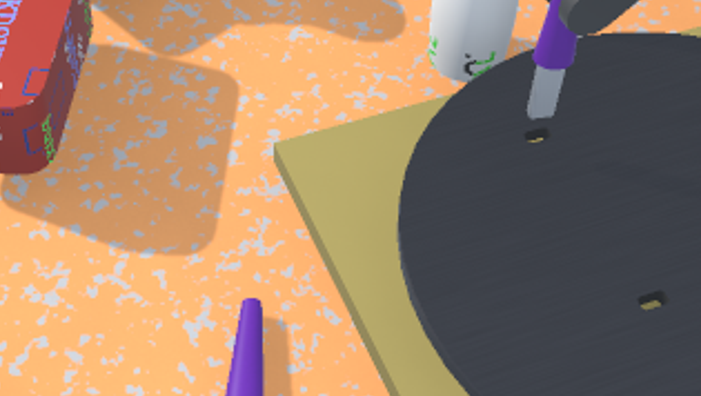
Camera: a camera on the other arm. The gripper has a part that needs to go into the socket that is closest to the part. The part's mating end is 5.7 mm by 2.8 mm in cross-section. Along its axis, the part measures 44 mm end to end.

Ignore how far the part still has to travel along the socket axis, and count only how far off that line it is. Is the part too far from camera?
No
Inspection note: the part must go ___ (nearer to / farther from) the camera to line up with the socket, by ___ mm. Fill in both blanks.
Farther from, 4.2 mm
